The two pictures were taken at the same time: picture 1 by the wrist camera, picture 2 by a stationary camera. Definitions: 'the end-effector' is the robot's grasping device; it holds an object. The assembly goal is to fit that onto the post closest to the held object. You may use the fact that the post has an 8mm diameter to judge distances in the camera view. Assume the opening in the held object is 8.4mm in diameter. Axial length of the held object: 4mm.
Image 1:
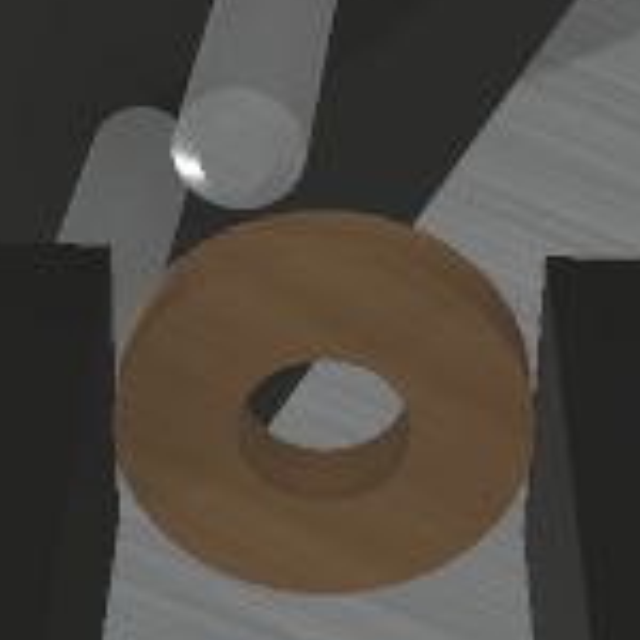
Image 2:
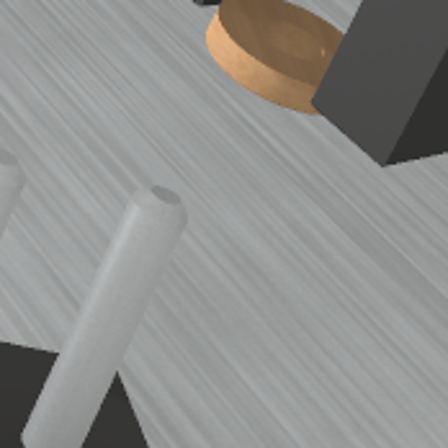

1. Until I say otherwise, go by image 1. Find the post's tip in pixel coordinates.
[235, 162]
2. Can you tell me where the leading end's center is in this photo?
[324, 381]
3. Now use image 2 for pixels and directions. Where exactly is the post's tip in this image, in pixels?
[165, 195]
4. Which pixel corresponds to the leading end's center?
[279, 67]
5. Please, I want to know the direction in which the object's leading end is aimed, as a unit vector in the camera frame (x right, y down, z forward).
[-0.37, 0.83, 0.41]
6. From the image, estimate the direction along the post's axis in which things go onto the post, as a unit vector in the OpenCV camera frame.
[-0.38, 0.87, 0.32]
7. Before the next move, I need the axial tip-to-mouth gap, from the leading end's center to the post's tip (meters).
0.024 m
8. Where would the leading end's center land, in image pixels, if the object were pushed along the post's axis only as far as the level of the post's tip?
[204, 226]
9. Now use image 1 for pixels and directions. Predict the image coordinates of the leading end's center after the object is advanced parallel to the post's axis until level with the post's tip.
[356, 165]
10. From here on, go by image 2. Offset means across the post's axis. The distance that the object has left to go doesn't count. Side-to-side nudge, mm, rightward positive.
-6 mm
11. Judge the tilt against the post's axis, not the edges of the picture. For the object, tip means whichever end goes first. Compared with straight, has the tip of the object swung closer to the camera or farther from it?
farther
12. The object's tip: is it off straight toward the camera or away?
Away, by 5°.
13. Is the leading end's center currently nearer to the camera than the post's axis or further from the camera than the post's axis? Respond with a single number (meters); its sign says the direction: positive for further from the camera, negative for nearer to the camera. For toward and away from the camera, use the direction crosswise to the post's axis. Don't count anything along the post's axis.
-0.004
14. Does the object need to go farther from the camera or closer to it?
Farther from the camera, by 4 mm.
